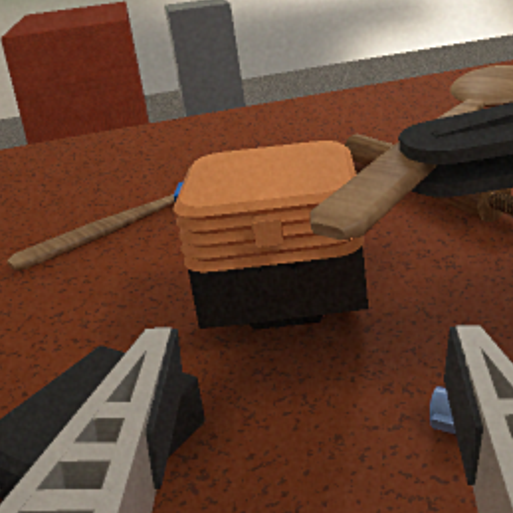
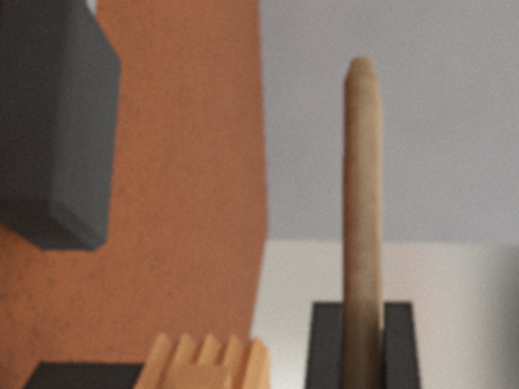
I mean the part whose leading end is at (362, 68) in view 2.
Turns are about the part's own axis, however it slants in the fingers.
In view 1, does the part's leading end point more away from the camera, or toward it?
Toward
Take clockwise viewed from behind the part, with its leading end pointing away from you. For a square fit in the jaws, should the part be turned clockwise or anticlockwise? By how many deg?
4 degrees clockwise
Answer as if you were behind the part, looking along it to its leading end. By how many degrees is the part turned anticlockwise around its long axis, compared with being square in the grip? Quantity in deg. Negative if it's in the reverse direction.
+4
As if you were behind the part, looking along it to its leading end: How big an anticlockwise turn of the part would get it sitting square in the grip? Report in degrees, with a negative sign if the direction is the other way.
-4
